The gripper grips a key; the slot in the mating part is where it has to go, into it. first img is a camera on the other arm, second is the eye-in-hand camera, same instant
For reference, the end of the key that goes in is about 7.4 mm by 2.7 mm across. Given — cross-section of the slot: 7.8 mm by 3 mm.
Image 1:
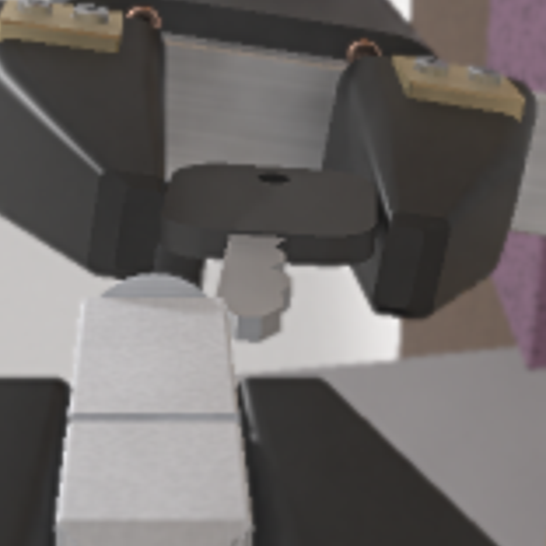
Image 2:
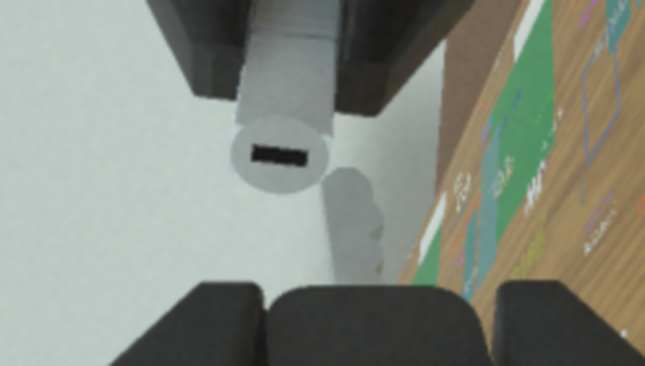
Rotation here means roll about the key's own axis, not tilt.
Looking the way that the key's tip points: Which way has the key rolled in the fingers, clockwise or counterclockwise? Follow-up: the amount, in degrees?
7° clockwise
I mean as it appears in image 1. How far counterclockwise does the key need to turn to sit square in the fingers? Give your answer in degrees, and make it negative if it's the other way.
-7
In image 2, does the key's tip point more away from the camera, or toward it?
away
